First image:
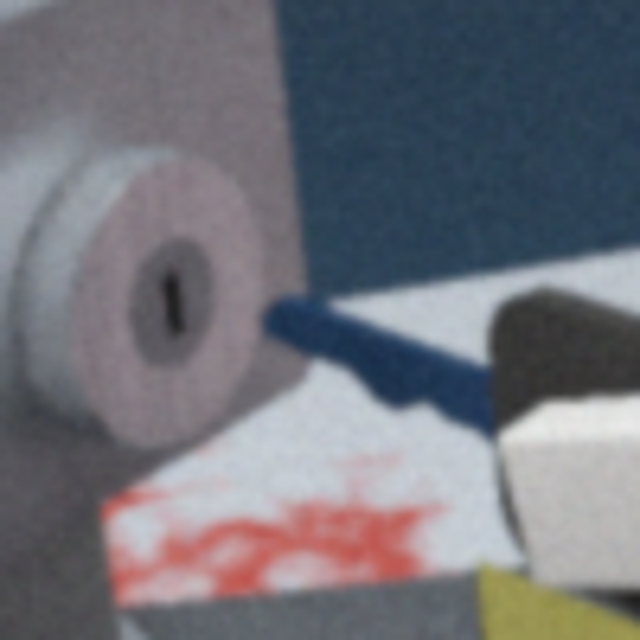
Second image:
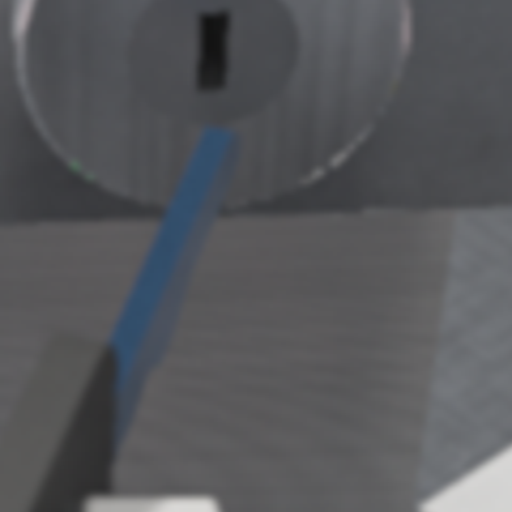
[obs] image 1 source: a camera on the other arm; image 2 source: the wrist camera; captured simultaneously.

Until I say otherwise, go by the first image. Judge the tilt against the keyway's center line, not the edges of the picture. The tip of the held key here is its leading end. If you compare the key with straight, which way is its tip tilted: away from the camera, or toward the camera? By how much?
Away from the camera, 17 degrees

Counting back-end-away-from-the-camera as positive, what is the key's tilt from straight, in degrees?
-17 degrees

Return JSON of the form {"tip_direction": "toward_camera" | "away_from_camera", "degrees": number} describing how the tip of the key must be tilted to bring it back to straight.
{"tip_direction": "toward_camera", "degrees": 17}

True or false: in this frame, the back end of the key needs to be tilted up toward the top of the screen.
True

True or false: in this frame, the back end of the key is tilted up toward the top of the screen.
False
